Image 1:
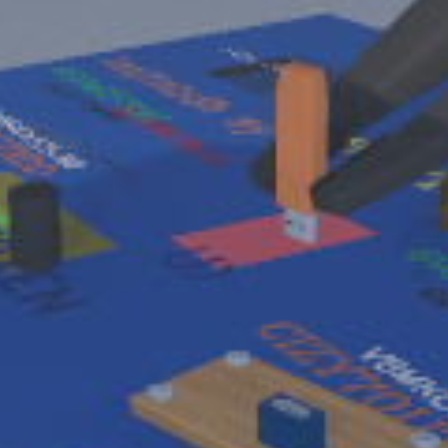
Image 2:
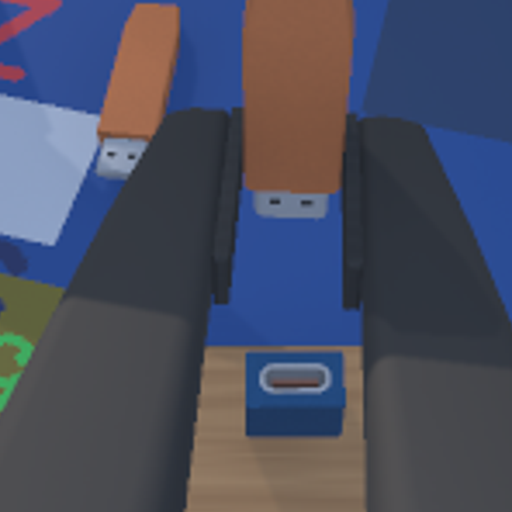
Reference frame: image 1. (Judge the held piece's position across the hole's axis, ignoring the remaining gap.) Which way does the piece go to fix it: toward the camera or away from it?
Away from the camera, 1 mm.
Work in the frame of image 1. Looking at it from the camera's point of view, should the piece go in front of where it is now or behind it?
behind
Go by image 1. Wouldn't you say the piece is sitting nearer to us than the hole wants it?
Yes
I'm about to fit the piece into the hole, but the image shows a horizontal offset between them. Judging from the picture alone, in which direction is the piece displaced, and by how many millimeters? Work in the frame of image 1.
Right, 1 mm.
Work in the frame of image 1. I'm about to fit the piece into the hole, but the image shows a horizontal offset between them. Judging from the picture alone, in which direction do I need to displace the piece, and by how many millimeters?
Left, 1 mm.
